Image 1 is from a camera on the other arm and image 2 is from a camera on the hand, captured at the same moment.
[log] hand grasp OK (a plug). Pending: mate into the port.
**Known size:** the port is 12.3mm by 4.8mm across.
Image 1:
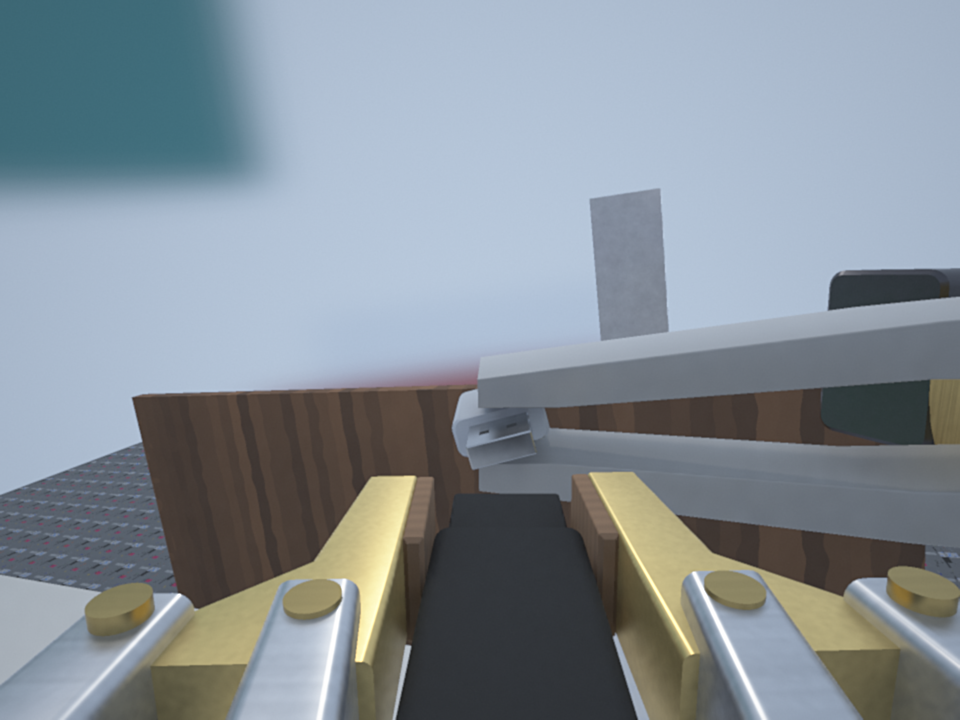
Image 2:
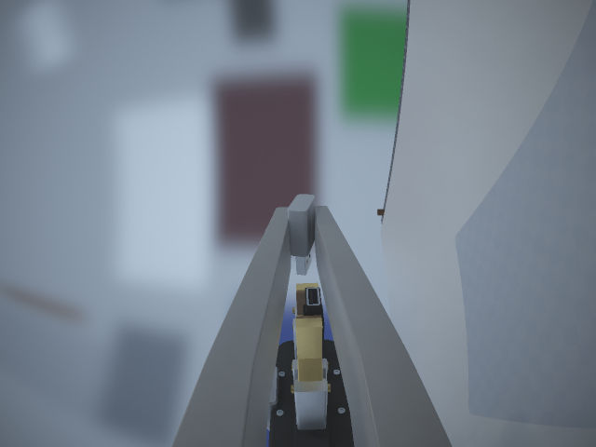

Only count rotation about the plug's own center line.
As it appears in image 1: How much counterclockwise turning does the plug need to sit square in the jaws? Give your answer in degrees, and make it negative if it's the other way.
-15
